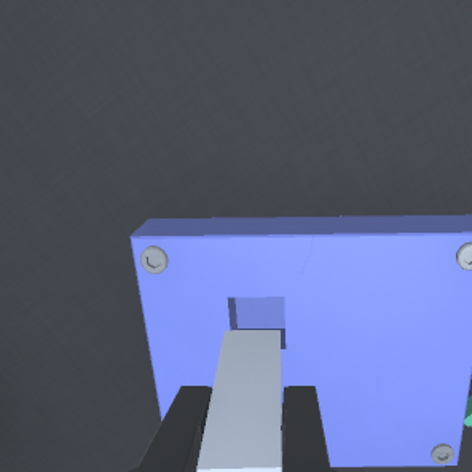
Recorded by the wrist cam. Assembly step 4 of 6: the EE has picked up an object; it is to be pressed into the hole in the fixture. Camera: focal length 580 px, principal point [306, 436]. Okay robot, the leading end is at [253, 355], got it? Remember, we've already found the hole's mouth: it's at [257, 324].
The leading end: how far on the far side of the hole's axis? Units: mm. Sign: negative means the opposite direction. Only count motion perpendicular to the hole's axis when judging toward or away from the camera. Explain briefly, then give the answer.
Leading end at [253, 355], hole at [257, 324]
Gap along the axis ≈ 15.4 mm
Pushed straight in, it lands at [258, 331]
Its miss has a component of 7.6 px further from the camera
Scale that way ≈ 3.47 px/mm
Offset = 7.6 / 3.47 = 2.2 mm
Answer: 2.2
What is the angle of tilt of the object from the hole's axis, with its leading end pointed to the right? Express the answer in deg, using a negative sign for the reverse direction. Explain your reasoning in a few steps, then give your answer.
Leading end at [253, 355]
30 mm back along its center line: [248, 417]
If it were straight, that would be at [242, 417]
The difference has a component of 6.0 px to the right
At about 4.9 px/mm, that's 6.0 / 4.9 = 1.2 mm
Its back end leans asin(1.2 / 30) = 2° that way, so its leading end points to the left
Answer: -2
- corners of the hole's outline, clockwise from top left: [227, 297], [284, 296], [286, 349], [232, 349]
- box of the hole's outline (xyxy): [227, 296, 286, 349]
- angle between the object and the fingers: 2 degrees
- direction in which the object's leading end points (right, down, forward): [-0.04, -0.54, 0.84]
